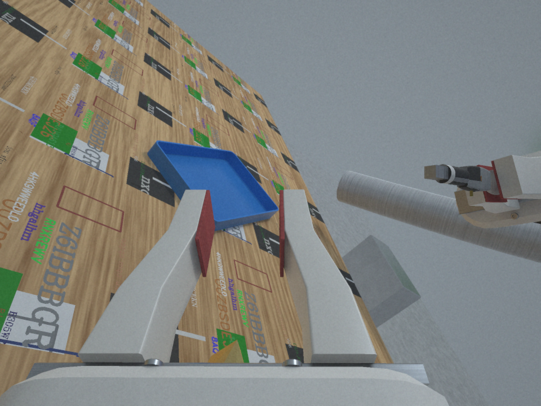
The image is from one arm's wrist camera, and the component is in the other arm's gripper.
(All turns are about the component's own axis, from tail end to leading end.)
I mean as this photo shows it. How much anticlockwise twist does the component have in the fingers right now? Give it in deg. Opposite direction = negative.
-11

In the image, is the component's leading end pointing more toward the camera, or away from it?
Toward
